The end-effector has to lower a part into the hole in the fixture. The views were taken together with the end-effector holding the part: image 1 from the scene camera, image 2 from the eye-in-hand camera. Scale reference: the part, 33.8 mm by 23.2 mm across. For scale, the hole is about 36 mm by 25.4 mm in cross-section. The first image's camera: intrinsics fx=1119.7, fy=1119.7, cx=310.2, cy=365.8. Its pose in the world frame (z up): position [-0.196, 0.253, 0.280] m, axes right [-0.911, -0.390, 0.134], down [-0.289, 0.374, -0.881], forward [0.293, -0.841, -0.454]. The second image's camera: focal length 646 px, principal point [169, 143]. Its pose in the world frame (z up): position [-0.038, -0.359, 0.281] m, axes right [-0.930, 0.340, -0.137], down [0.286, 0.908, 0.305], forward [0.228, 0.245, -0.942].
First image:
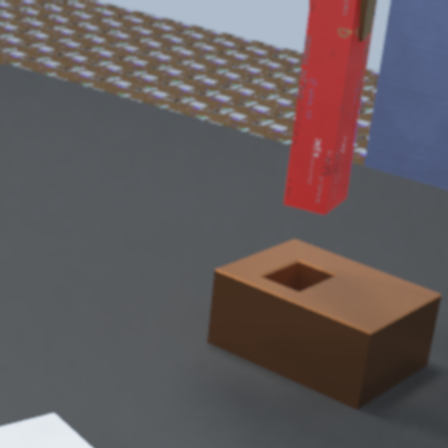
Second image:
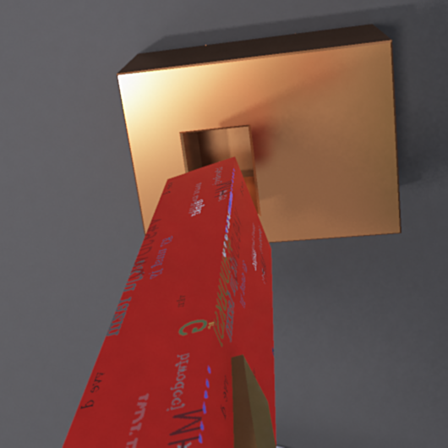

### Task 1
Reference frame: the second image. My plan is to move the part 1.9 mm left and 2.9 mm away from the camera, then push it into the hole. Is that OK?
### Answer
No. Turn the part 14° clockwise, as seen from its tail end. Then make that move, and guide it straight in.
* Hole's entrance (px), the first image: [298, 275]
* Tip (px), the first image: [315, 201]
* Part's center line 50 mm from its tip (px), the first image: [328, 108]
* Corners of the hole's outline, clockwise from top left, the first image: [260, 275], [298, 260], [335, 274], [298, 291]
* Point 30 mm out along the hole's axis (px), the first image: [305, 223]
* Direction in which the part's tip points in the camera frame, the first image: [-0.13, 0.88, 0.45]
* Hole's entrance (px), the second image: [220, 174]
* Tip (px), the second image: [219, 214]
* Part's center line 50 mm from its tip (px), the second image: [206, 295]
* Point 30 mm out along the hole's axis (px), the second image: [215, 205]
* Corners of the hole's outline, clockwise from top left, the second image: [182, 134], [248, 127], [258, 214], [194, 219]
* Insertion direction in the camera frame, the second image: [0.14, -0.31, 0.94]
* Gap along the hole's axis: 43.1 mm
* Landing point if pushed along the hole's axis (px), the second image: [226, 168]
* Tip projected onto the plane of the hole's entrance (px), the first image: [304, 275]
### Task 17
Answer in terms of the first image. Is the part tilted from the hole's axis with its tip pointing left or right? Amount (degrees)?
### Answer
0°
